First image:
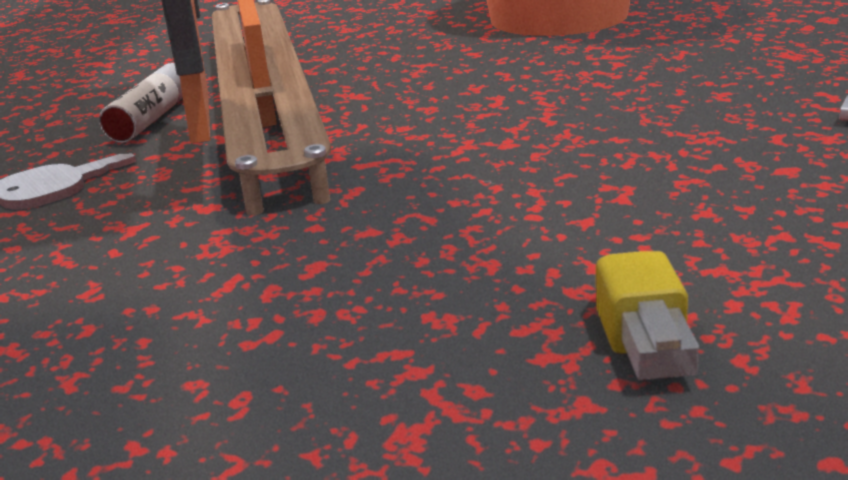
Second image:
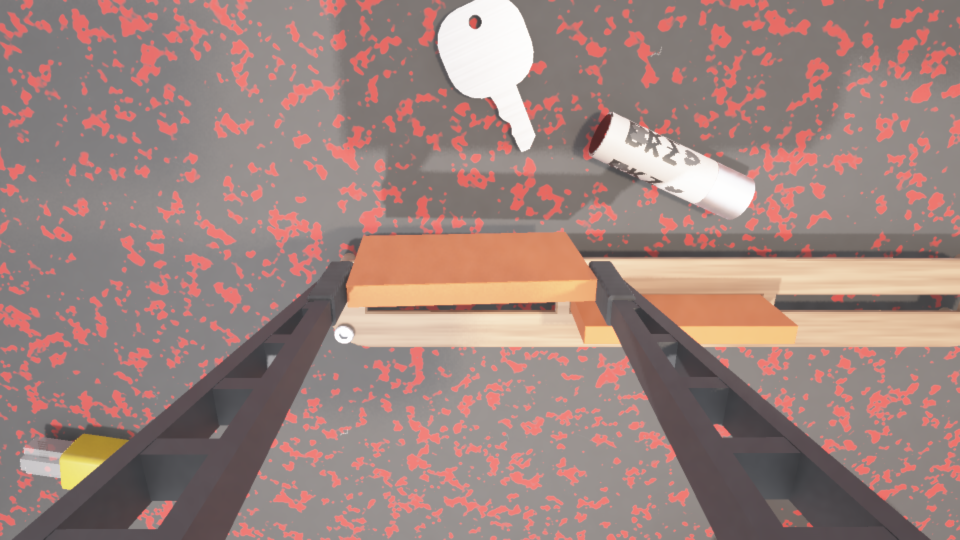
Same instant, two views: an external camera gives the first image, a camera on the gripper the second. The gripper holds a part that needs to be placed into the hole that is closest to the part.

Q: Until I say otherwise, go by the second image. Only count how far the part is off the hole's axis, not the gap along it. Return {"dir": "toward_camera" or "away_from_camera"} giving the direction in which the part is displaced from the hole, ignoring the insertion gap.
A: {"dir": "toward_camera"}

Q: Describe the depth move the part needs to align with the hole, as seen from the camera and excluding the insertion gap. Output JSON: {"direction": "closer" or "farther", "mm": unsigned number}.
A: {"direction": "farther", "mm": 21.7}

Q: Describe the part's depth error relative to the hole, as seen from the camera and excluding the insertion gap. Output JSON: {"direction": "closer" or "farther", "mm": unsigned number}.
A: {"direction": "closer", "mm": 21.7}

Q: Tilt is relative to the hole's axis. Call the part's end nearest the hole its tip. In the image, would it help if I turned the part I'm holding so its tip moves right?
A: Yes

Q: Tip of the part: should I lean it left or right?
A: Right.

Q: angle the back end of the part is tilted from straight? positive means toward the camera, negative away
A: -2°

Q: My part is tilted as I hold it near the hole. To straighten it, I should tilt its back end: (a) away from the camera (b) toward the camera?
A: b
